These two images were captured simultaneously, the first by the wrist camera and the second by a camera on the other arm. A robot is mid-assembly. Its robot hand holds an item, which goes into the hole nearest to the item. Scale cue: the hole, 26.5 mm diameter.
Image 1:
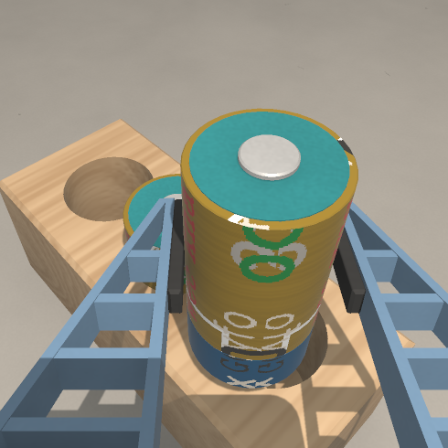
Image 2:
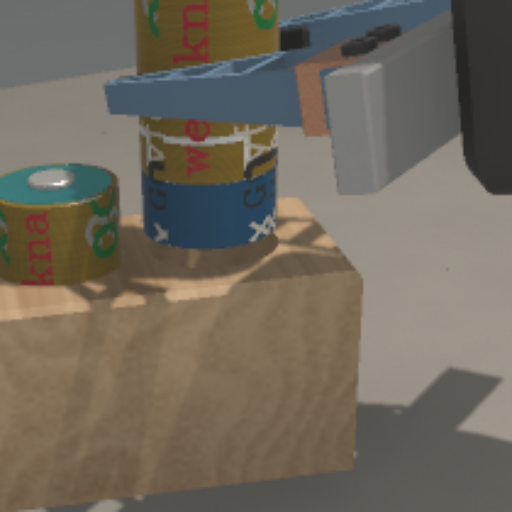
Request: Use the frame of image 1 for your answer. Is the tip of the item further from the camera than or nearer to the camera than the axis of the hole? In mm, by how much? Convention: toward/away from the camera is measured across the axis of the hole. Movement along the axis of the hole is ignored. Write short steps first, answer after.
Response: Image 1: tip at (247, 329), hole at (269, 331)
Image 2: tip at (209, 226), hole at (212, 243)
Let g be the gap along the axis, d the offset away from image 1's camera, and s the offset to the right in image 1
s ≈ -4.8 mm
In image 1 it looks -0.7 mm out along the axis: 0.49 g + 0.87 d + 0.04 s = -0.7
In image 2 it looks 3.3 mm out along the axis: 0.94 g + 0.24 d + 0.26 s = 3.3
Solving: g = 5.8 mm, d = -3.9 mm
Final answer: 3.9 mm nearer
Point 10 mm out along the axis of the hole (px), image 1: (273, 308)
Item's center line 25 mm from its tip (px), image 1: (256, 261)
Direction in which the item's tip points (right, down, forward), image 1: [0.00, 0.70, 0.71]
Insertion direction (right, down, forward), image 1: [0.00, 0.70, 0.71]
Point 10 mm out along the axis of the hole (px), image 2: (212, 194)
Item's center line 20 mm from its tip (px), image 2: (208, 122)
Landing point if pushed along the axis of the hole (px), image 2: (210, 254)
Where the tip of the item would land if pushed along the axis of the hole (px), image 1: (246, 342)

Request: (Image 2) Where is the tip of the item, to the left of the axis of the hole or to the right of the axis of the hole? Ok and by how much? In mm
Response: 0.6 mm left
